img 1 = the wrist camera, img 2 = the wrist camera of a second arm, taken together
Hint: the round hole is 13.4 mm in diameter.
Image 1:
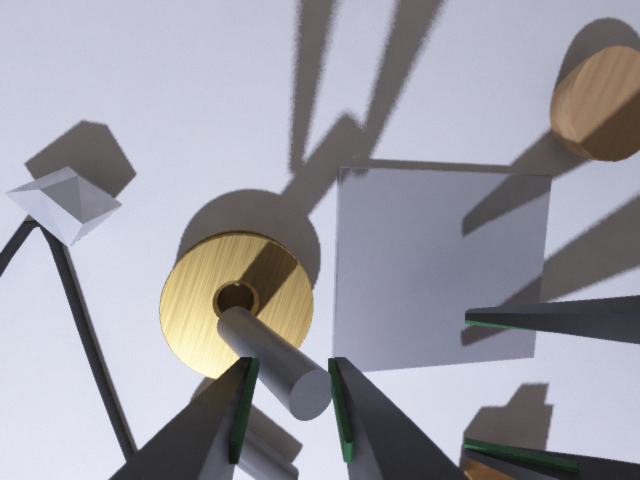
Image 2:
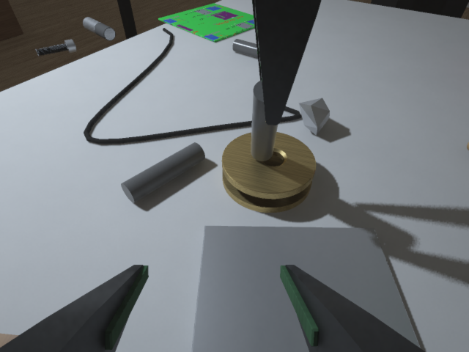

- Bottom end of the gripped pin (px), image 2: (261, 151)
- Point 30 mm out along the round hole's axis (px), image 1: (237, 332)
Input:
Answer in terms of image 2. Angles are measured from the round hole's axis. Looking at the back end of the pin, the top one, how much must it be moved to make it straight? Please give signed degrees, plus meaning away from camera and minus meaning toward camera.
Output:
+20°
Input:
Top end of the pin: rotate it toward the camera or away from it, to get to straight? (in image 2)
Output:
Away
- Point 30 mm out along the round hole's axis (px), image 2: (278, 112)
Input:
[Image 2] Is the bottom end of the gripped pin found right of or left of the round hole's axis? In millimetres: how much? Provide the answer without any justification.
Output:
Left, 6.8 mm
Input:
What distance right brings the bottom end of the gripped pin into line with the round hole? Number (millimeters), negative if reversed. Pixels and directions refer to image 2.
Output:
6.8
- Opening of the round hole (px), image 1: (236, 302)
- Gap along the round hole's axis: 3.6 mm
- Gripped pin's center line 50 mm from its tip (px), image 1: (309, 392)
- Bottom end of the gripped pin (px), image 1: (234, 324)
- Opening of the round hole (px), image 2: (273, 156)
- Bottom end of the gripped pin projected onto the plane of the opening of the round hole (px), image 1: (234, 320)
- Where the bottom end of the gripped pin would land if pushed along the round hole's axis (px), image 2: (261, 156)
